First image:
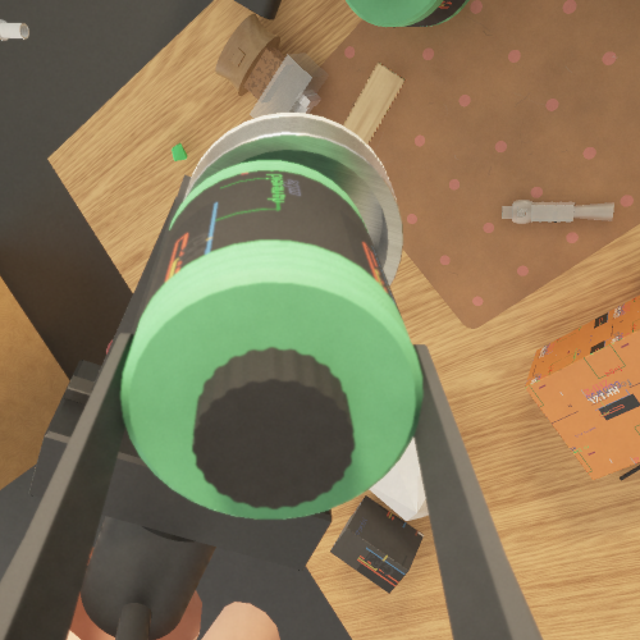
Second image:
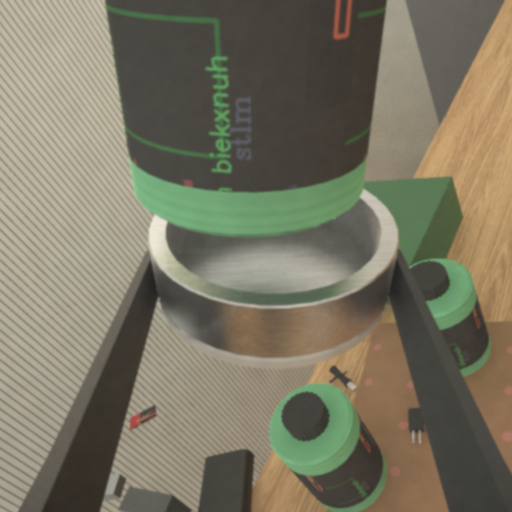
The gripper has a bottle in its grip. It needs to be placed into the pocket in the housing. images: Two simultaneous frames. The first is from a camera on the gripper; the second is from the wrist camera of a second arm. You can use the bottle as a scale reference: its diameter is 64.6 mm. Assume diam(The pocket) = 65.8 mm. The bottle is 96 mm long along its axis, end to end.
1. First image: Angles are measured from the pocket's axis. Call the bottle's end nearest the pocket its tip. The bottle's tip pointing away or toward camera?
away
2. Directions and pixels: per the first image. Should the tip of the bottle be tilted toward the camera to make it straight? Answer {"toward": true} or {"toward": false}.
{"toward": true}
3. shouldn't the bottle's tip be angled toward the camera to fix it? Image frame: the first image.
yes
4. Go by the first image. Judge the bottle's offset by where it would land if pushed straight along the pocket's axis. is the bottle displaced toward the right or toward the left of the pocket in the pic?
toward the left
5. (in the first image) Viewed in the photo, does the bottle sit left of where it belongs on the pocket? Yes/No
Yes
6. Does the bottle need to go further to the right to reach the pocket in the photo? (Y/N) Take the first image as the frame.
Y
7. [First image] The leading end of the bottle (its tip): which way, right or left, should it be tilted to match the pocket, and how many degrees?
Right, 2°
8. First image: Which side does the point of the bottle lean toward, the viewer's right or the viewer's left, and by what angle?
The viewer's left, 2°
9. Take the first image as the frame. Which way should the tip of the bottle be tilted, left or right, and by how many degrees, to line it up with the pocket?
Right, 2 degrees
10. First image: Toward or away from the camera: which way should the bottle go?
Away from the camera
